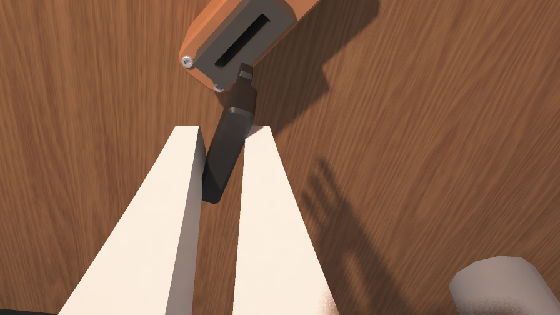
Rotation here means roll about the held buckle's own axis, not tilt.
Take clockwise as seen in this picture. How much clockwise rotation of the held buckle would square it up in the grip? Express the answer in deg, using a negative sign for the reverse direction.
-22
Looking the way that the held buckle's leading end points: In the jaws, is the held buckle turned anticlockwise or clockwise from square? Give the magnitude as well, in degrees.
Clockwise, 22°
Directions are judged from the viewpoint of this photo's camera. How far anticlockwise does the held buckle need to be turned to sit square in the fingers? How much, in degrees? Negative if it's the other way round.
22
